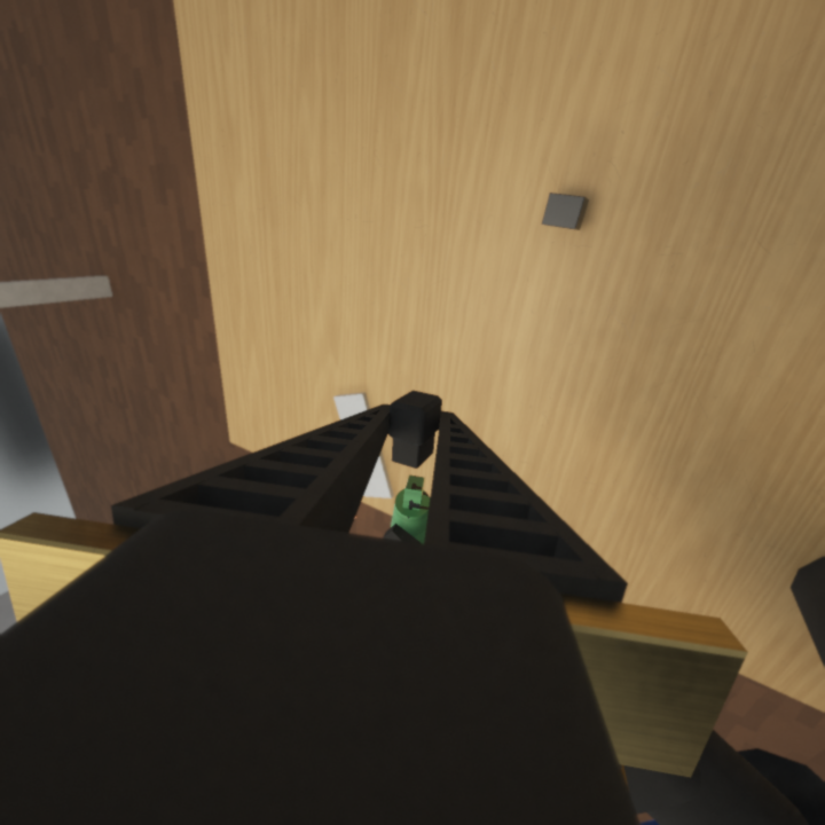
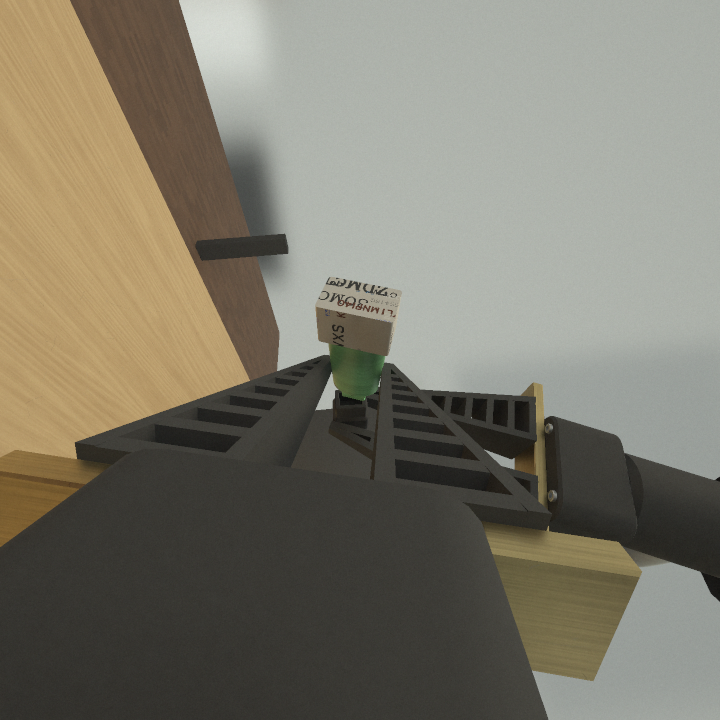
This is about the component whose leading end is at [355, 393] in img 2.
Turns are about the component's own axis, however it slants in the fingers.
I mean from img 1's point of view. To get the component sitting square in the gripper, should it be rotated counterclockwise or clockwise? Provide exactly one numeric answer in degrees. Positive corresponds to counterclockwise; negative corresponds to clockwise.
-7

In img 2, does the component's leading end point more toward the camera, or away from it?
Away
